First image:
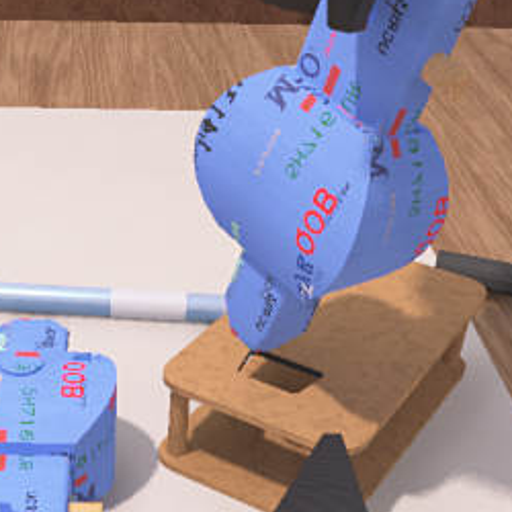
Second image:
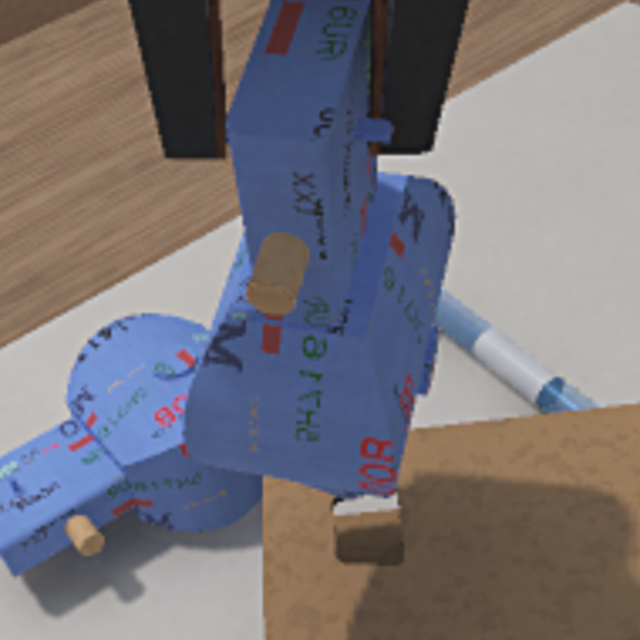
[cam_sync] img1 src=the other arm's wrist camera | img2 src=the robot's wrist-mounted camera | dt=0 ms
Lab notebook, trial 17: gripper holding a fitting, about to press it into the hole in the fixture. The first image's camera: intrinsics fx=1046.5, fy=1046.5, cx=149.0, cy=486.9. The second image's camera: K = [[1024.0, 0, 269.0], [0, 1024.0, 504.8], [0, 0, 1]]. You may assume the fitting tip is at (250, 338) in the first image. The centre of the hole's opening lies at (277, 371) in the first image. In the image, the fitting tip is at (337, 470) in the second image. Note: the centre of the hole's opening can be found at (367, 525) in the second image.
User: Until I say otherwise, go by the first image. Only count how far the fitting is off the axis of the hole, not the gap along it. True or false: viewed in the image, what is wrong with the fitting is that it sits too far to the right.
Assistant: False

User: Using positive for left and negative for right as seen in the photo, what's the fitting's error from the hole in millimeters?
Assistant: +7 mm

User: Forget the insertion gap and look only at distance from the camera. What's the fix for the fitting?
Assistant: Move it away from the camera.
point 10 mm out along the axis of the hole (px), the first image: (282, 337)
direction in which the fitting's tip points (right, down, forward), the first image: [-0.26, 0.67, 0.70]

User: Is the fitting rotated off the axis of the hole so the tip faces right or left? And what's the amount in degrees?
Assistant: left, 14°

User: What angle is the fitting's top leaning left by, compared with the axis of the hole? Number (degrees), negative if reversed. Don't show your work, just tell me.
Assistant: -14
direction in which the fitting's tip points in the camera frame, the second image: [0.10, 0.45, 0.89]

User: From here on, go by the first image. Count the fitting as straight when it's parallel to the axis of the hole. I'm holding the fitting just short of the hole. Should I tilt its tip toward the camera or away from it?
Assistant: Toward the camera.
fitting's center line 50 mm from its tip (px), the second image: (323, 302)
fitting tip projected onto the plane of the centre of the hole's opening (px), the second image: (342, 503)
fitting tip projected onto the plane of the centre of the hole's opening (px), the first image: (246, 371)

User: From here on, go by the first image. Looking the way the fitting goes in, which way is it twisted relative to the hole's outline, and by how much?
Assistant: Clockwise, 17°

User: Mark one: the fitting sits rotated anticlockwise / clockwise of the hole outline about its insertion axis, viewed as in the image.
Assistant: clockwise
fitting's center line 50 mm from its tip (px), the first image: (329, 153)
